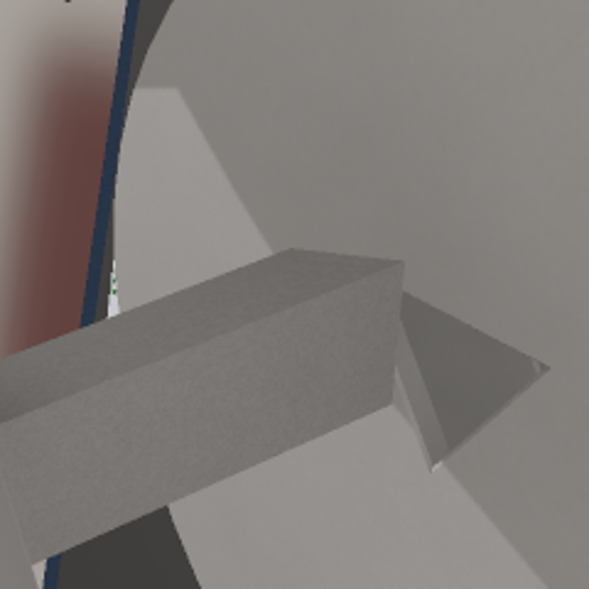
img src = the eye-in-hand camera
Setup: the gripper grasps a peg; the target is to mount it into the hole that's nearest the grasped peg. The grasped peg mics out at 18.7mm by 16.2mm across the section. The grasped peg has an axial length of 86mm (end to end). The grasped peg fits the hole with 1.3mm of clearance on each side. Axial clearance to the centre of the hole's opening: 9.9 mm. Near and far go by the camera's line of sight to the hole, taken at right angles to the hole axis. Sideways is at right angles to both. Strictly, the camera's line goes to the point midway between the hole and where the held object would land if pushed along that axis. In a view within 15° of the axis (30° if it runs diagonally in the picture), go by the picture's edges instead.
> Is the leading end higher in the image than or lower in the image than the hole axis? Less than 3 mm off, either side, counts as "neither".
Higher
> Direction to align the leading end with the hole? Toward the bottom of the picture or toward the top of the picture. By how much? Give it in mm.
Down, 9 mm
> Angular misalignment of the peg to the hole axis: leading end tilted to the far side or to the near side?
Near side
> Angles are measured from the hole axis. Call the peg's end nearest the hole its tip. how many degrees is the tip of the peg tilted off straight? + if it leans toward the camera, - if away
+9°
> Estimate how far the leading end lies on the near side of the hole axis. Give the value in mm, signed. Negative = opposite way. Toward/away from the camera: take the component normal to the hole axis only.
7
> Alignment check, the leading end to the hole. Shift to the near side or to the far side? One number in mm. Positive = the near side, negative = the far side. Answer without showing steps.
-7
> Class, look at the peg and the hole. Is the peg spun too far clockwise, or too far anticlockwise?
anticlockwise
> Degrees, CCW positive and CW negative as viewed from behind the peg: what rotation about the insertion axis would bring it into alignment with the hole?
-23°
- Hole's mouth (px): [438, 367]
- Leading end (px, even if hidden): [368, 300]
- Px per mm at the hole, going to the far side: 6.5
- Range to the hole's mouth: 13.3 cm
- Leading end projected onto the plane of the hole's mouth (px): [433, 274]
